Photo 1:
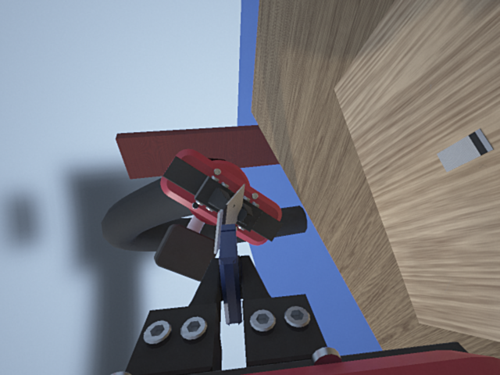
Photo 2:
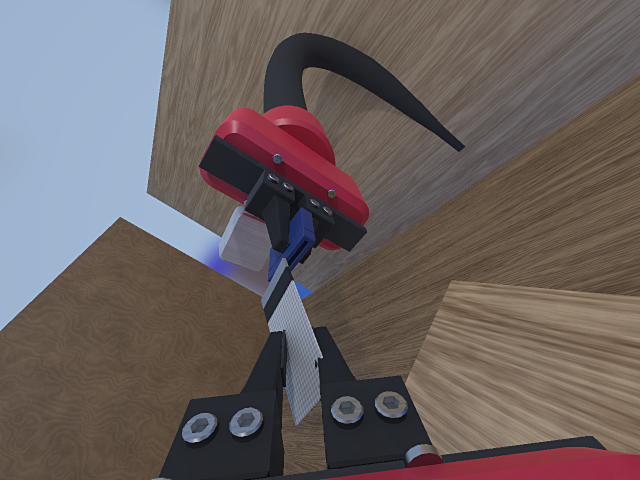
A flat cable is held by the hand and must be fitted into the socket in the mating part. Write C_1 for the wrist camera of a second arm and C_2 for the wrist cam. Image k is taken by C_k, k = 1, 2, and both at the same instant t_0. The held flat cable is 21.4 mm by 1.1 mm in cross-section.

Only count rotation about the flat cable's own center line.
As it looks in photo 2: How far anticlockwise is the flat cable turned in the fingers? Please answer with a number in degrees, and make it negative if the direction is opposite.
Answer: -29
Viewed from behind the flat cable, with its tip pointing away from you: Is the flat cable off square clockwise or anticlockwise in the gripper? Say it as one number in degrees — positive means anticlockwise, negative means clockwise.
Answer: -29
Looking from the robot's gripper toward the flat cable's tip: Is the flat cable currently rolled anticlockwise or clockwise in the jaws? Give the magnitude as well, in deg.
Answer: clockwise, 29°
